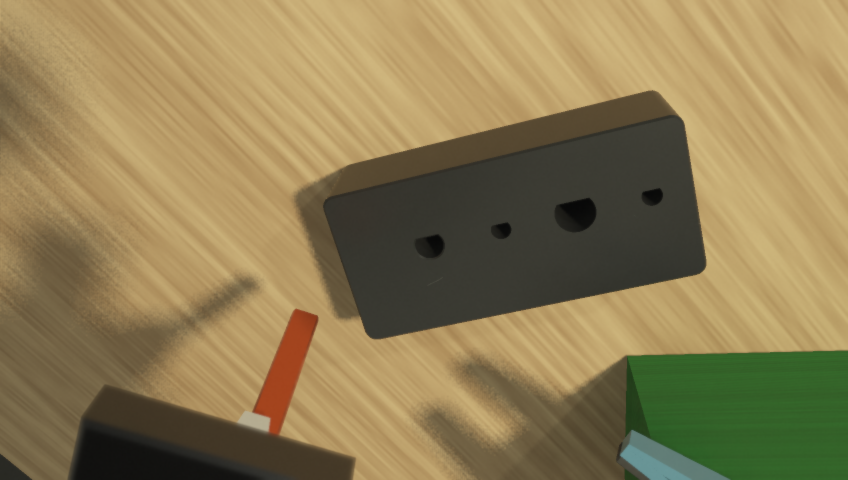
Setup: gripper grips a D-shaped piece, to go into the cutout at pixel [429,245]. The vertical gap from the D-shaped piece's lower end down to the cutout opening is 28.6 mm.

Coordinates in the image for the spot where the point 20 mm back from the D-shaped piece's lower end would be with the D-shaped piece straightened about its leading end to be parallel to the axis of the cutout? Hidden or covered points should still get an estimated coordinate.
(286, 357)
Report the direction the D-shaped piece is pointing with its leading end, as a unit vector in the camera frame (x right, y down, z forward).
[0.07, -0.45, 0.89]
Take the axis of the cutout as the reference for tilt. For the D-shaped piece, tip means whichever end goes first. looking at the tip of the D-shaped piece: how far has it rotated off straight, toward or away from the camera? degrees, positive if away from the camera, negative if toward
-3°
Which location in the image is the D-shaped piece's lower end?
(305, 317)
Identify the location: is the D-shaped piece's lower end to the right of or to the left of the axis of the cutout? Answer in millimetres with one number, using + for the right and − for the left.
-26
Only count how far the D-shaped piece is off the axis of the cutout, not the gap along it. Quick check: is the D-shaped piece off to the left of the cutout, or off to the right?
It's off to the left.
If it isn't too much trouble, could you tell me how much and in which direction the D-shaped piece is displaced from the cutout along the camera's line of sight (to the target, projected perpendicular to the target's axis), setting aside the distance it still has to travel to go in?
18 mm away from the camera
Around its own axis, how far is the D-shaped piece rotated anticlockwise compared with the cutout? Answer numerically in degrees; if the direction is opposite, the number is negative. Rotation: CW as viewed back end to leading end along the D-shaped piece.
-35
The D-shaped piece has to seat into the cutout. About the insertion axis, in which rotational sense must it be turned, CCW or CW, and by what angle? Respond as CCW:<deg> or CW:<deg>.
CCW:35
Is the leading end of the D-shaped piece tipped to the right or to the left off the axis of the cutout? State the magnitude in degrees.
2 degrees left
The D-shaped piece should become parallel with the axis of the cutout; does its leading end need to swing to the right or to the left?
right
